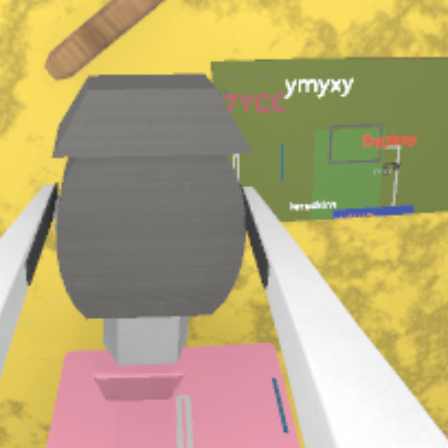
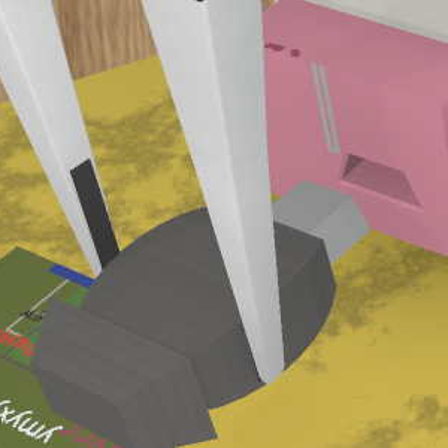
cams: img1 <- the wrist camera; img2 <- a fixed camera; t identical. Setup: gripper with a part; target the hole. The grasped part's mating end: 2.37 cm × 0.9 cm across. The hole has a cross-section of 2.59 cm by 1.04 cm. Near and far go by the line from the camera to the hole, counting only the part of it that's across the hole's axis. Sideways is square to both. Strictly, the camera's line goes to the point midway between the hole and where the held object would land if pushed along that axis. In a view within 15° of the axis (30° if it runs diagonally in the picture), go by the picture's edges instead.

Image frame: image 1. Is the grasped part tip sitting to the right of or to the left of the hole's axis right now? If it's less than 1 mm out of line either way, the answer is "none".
right
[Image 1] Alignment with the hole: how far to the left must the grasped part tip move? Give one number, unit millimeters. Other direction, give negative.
2.8
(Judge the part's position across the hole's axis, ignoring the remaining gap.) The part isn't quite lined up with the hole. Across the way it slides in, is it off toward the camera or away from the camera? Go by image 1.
toward
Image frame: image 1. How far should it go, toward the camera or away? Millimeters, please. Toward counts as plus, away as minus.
-2.6 mm
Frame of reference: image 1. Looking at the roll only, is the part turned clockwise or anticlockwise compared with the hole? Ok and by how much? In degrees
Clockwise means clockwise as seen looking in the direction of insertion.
5 degrees anticlockwise
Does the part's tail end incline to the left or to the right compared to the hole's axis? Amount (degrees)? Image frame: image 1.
4 degrees right
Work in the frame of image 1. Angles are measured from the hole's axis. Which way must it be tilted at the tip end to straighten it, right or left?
right
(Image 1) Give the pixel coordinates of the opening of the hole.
(138, 386)
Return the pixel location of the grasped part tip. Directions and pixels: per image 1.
(146, 355)
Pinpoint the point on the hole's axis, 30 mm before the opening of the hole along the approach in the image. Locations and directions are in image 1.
(132, 302)
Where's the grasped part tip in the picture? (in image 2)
(332, 201)
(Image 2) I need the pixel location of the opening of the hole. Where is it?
(377, 180)
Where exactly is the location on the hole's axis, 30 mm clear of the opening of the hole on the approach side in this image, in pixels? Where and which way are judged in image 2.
(300, 252)
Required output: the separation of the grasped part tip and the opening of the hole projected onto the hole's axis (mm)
13.9
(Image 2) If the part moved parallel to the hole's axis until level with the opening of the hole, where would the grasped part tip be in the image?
(366, 169)
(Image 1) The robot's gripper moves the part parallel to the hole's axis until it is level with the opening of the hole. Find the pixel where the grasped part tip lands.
(148, 391)
